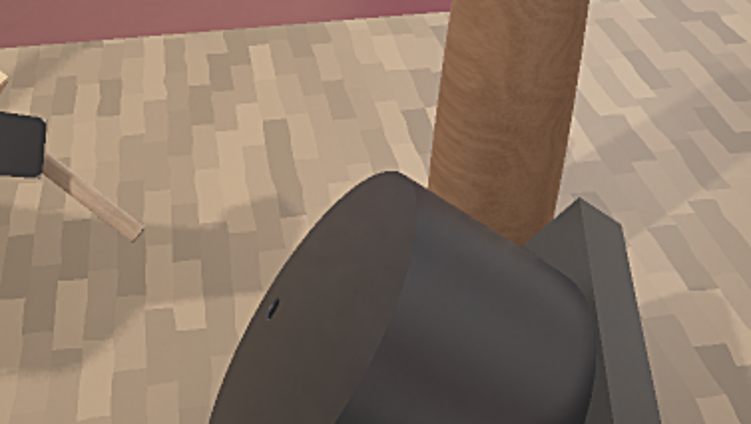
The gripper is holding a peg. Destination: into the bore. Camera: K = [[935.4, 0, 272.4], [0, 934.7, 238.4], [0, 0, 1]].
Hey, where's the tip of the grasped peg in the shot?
(139, 235)
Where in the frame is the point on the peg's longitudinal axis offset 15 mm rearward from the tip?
(89, 197)
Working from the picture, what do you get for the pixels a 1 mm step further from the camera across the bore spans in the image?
1.1
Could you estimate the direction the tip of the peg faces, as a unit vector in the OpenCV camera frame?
[0.78, 0.62, 0.13]
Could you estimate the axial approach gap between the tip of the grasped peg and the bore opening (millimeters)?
38.8
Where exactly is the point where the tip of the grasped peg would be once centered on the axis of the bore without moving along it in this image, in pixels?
(139, 234)
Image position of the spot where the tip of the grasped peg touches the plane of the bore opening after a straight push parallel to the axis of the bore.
(272, 310)
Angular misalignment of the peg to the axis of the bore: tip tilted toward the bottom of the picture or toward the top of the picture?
Down
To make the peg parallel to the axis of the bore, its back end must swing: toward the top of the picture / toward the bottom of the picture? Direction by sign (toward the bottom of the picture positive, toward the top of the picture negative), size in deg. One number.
9
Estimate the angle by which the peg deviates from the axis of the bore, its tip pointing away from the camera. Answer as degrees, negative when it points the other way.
-6
